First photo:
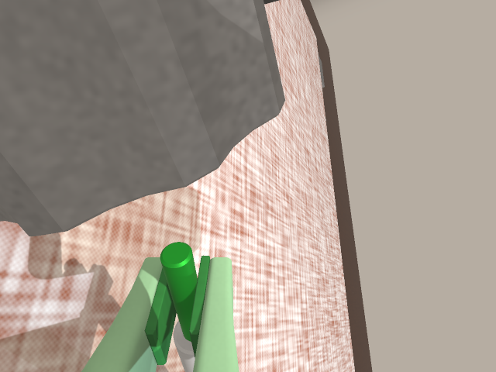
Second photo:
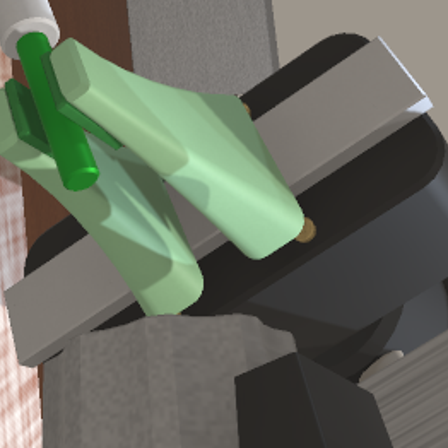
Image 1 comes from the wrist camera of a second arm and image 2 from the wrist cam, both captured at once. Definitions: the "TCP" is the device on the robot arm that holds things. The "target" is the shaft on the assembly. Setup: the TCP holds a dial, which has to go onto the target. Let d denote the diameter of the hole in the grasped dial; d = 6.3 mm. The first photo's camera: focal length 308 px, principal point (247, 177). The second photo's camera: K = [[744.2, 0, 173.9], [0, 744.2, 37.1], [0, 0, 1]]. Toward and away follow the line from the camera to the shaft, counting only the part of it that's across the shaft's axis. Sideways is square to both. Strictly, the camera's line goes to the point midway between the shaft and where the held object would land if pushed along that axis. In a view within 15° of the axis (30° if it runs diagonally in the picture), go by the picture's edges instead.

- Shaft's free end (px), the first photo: (175, 252)
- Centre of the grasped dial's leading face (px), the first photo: (141, 131)
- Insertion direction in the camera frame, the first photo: [0.01, 0.77, 0.63]
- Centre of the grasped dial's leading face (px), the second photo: (170, 356)
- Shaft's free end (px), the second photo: (82, 181)
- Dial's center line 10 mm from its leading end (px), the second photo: (177, 437)
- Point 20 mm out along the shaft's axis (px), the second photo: (125, 298)
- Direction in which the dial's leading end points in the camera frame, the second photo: [-0.09, -0.77, 0.63]
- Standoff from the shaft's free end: 28.6 mm
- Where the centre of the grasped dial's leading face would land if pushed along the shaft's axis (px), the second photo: (104, 185)
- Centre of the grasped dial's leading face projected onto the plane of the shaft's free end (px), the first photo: (178, 273)

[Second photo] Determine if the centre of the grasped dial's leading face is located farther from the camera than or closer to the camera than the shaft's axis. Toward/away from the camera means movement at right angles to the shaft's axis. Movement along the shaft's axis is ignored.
Farther

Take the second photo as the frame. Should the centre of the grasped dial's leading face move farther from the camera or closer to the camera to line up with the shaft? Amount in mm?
Closer, 3.6 mm
